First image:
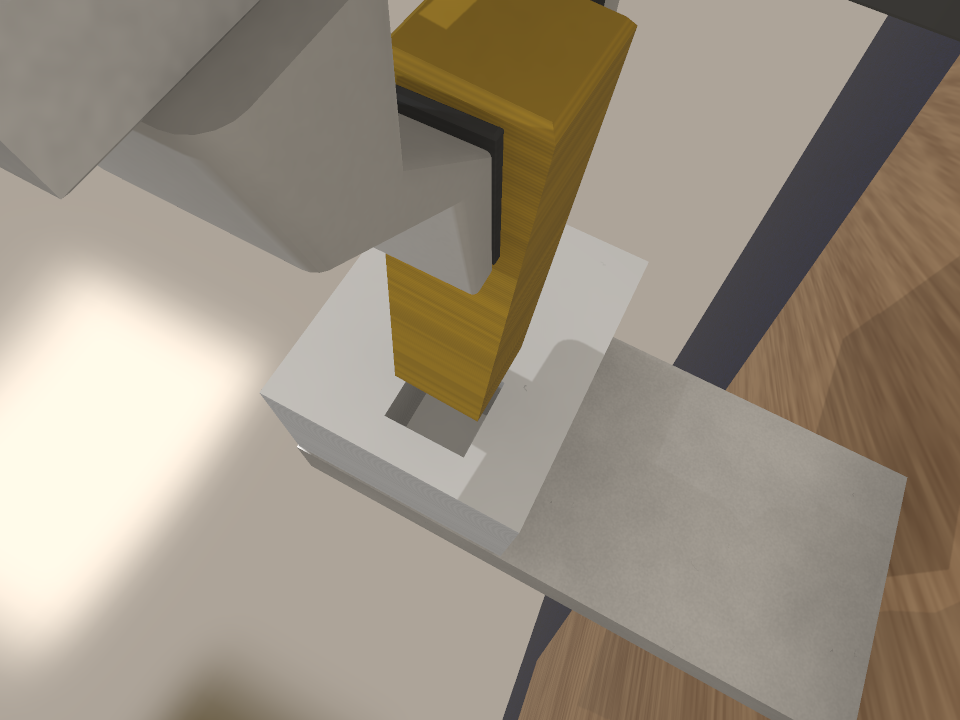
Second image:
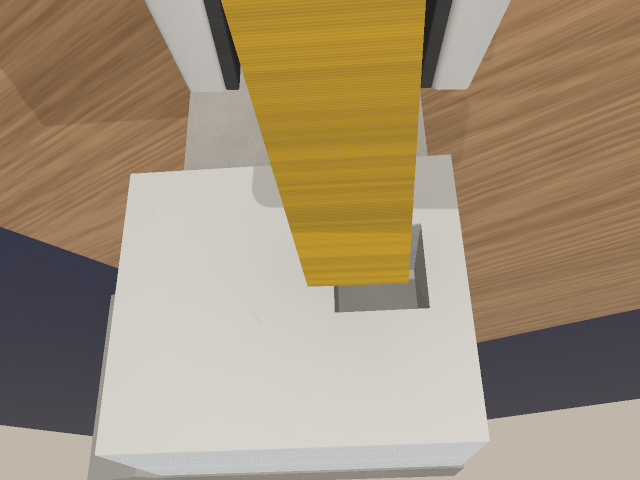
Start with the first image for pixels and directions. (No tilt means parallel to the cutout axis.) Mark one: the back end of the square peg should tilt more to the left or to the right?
left

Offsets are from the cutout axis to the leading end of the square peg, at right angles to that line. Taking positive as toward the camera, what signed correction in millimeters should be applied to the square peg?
+4 mm

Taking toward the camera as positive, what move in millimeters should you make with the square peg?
4 mm

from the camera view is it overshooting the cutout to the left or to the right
to the right

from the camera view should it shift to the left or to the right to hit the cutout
to the left
